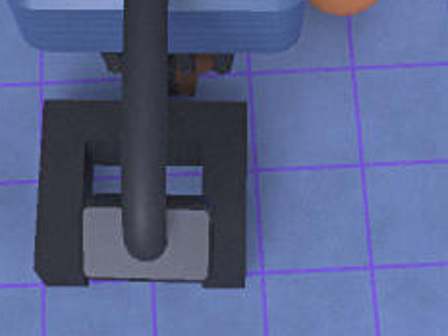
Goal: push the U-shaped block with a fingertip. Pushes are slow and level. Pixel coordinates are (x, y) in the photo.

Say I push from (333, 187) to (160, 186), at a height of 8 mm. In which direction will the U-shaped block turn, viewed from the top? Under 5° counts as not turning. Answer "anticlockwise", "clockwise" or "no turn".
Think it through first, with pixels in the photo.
In the photo, it goes mostly left.
The center of mass is at (145, 179). Projected to the push's height, it's at (146, 184).
The push's line passes through the center of mass.
Pushing left, through the center of mass, slides it with almost no turn.
Answer: no turn
